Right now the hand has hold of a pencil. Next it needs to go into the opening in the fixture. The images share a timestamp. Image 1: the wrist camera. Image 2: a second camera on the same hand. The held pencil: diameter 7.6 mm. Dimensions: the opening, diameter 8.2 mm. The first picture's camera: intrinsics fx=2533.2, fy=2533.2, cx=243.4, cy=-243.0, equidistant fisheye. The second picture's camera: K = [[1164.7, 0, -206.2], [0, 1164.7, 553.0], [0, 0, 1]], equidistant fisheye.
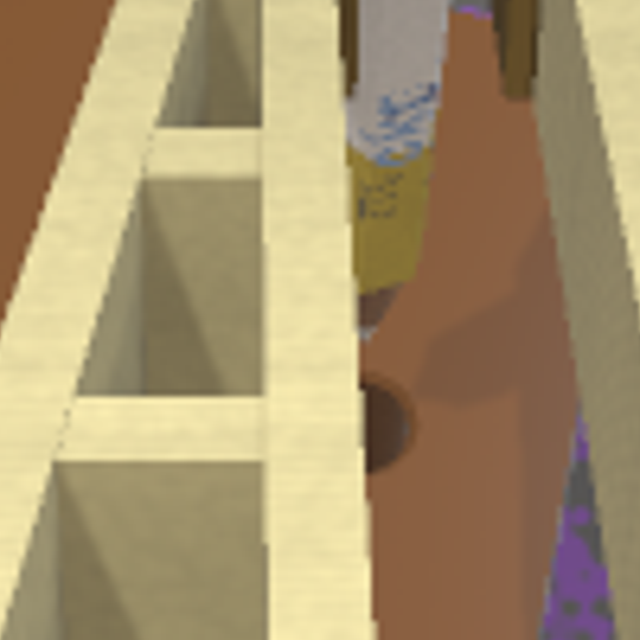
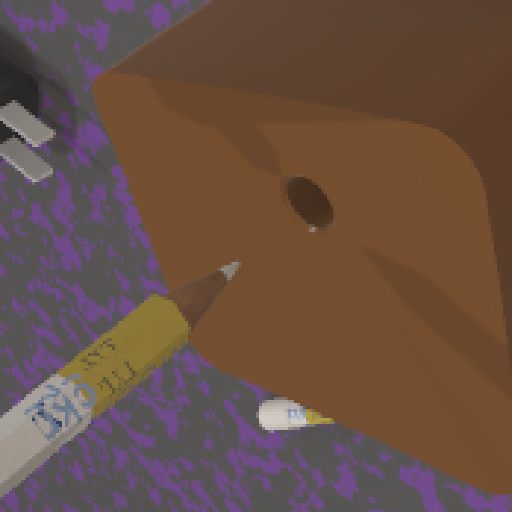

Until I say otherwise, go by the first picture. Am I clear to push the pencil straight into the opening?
Yes. It's lined up and straight, so push it straight in.
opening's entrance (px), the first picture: (356, 423)
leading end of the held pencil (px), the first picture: (364, 336)
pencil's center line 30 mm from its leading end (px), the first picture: (382, 114)
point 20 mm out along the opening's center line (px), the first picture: (367, 301)
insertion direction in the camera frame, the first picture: [0.00, 0.66, 0.75]
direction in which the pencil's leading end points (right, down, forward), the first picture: [0.00, 0.66, 0.75]
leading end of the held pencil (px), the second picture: (238, 263)
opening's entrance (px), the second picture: (307, 204)
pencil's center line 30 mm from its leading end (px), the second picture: (75, 396)
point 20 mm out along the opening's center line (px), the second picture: (212, 283)
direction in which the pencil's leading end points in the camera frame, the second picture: [0.78, -0.62, 0.09]
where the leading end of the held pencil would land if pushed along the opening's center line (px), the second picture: (308, 204)
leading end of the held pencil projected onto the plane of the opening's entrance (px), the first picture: (356, 426)
